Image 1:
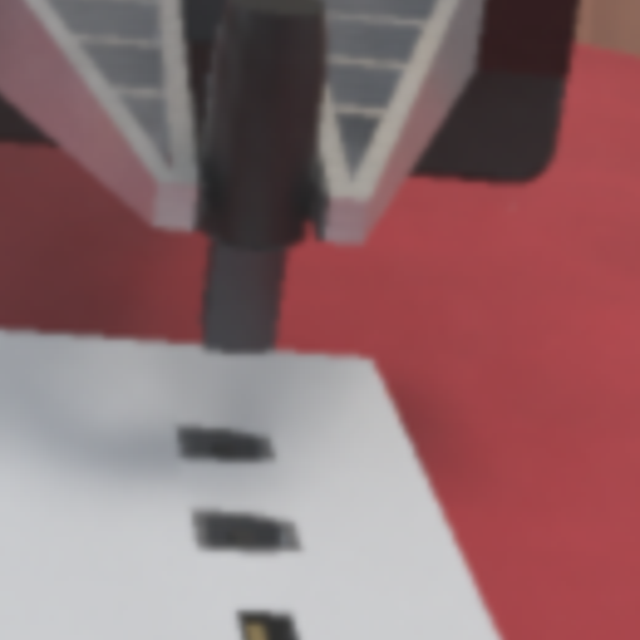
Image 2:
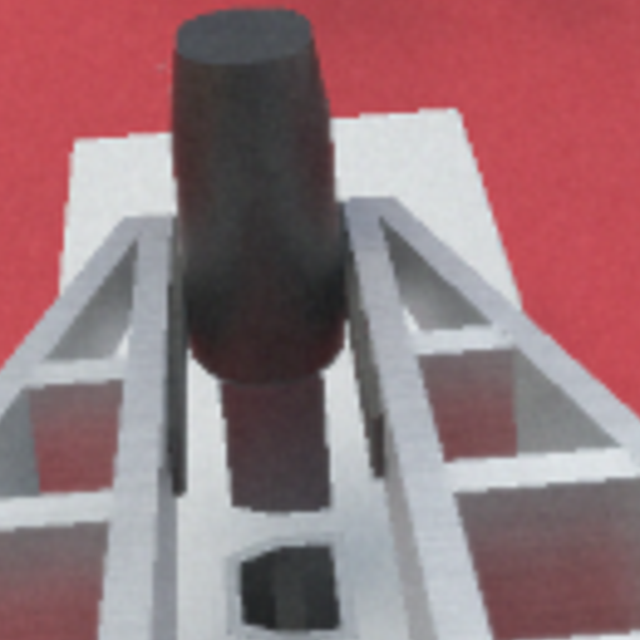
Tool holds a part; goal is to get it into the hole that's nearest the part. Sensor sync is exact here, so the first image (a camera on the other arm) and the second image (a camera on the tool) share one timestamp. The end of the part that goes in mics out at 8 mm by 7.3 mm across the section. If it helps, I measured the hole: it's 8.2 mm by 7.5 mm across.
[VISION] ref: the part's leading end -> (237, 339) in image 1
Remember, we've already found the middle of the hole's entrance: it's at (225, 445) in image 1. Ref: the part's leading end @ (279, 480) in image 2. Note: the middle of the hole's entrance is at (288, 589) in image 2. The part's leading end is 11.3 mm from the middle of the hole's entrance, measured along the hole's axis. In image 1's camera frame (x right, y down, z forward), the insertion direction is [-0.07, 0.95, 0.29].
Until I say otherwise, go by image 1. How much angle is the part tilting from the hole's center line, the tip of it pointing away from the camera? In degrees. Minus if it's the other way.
7
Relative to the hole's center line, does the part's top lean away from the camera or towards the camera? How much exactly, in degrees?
7 deg towards
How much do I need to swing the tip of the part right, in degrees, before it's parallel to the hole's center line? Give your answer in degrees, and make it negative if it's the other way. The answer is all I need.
1
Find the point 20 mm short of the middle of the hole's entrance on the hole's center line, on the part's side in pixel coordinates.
(245, 256)
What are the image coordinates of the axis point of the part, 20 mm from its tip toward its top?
(259, 153)
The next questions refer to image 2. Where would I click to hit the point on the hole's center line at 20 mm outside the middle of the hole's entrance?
(272, 389)
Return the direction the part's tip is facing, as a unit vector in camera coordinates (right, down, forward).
[0.08, 0.95, 0.32]
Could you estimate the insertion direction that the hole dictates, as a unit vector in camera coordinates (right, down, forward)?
[0.07, 0.90, 0.44]
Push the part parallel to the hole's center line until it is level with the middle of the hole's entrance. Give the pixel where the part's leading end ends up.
(288, 589)
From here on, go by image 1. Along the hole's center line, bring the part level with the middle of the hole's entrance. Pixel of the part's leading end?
(225, 445)
